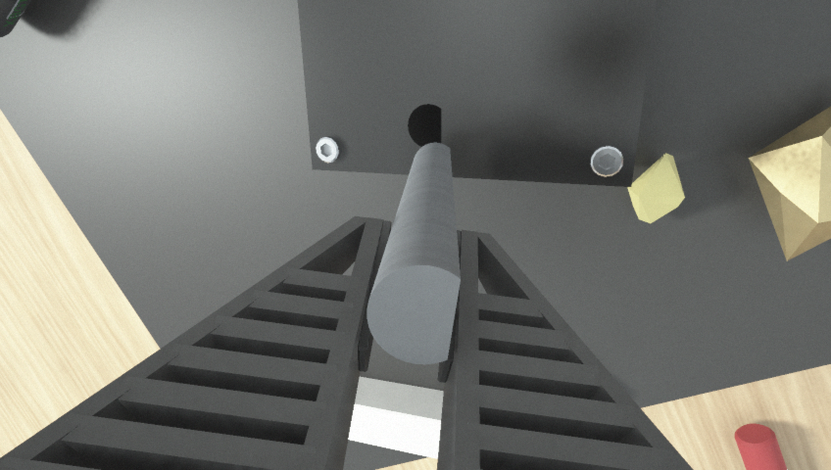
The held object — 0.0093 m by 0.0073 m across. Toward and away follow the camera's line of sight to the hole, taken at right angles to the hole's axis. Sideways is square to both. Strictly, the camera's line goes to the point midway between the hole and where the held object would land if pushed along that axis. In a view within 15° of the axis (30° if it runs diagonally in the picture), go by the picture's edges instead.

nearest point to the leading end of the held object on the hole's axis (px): (414, 132)
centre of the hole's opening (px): (428, 126)
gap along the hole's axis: 10.5 mm
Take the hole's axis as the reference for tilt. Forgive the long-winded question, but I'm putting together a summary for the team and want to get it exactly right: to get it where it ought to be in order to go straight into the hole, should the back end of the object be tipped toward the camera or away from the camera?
Away
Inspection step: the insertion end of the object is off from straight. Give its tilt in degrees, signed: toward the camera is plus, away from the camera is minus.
-13°
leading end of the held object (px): (435, 164)
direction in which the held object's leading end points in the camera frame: [0.05, -0.33, 0.94]
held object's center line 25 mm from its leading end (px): (432, 193)
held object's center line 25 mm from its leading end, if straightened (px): (393, 193)
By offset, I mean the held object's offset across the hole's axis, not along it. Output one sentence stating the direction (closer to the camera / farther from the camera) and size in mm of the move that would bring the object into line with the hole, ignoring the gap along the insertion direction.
Move it 0.7 mm farther from the camera.
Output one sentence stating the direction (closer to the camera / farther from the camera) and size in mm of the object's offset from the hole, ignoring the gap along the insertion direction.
The object is 0.7 mm closer to the camera.
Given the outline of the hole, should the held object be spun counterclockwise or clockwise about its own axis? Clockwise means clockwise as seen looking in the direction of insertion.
counterclockwise
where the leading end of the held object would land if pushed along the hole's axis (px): (447, 155)
